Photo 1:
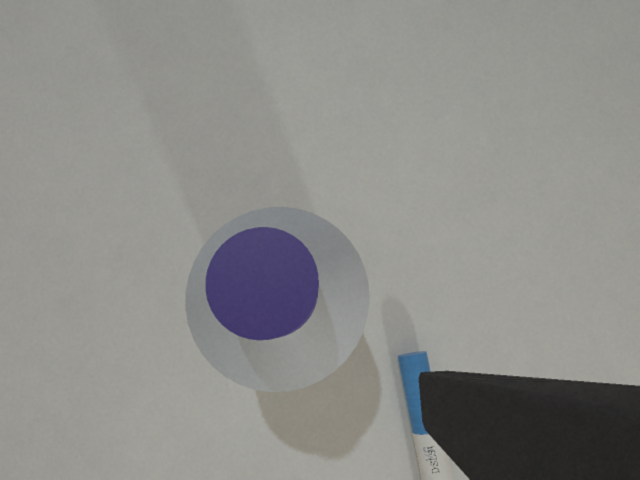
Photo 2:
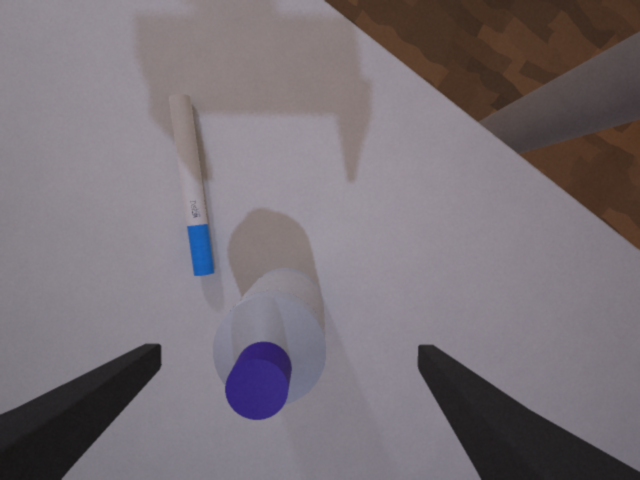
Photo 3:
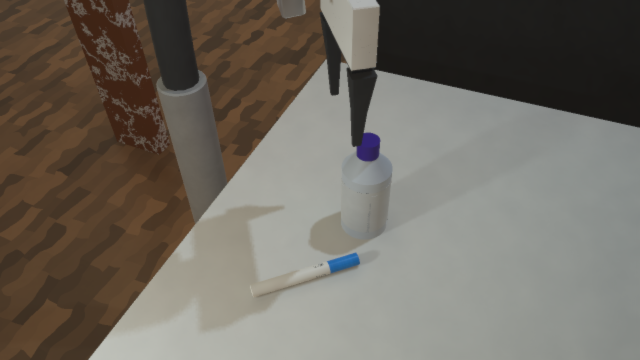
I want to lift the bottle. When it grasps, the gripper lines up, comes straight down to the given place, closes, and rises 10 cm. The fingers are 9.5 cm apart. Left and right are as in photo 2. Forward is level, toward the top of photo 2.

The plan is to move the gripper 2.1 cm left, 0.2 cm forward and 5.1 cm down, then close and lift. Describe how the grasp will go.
The fingers miss it, and close on air.

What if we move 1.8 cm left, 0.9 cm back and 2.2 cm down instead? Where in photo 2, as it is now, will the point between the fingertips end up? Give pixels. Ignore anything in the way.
(251, 357)

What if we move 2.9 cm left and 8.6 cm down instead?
(252, 300)

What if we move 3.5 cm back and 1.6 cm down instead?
(293, 421)

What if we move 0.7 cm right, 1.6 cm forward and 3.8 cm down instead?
(310, 291)
